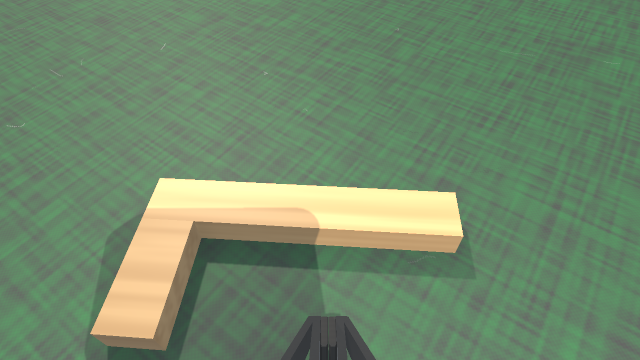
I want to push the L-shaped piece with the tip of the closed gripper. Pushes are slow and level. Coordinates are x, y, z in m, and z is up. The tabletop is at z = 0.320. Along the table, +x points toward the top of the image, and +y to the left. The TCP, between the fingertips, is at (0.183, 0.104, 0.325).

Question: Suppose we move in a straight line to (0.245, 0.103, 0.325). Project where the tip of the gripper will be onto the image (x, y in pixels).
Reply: (328, 158)

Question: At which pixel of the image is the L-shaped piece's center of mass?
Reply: (266, 229)

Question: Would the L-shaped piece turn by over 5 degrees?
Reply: Yes.

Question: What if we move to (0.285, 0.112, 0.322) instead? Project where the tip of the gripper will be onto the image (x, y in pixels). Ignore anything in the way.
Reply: (308, 98)
